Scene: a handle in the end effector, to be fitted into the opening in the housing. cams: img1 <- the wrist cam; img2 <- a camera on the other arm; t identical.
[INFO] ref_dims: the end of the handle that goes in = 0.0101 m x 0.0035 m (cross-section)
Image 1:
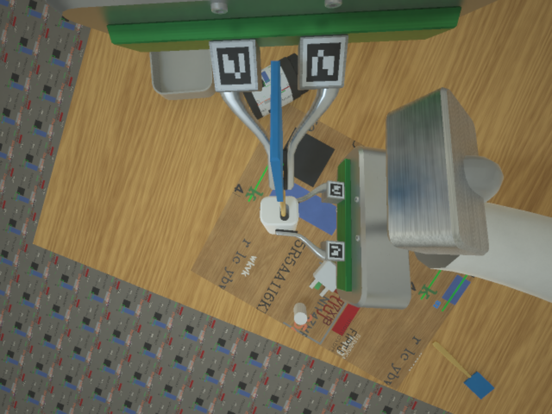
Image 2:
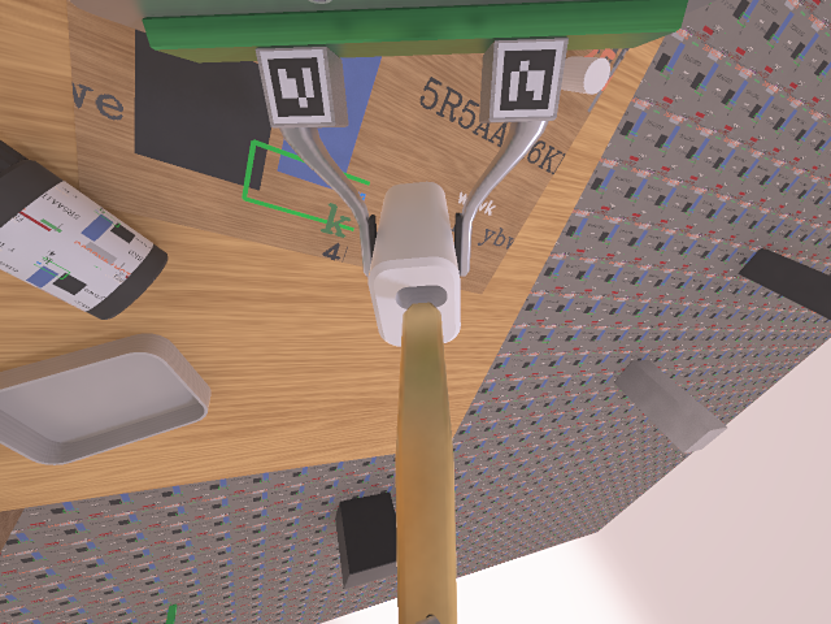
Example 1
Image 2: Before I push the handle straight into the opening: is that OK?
Yes. It's lined up and straight, so guide it straight in.
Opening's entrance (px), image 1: [284, 212]
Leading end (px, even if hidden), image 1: [283, 211]
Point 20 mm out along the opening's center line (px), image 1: [284, 206]
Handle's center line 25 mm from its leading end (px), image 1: [283, 203]
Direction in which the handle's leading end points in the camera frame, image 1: [0.05, 0.24, 0.97]
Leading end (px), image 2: [421, 306]
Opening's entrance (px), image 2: [421, 297]
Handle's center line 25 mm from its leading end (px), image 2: [422, 378]
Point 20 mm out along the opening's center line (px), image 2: [422, 349]
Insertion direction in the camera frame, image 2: [0.00, -0.63, 0.78]
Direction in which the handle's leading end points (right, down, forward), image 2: [0.00, -0.63, 0.78]
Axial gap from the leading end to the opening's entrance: 3.0 mm
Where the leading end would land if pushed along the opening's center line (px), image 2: [421, 299]
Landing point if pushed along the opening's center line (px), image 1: [283, 212]
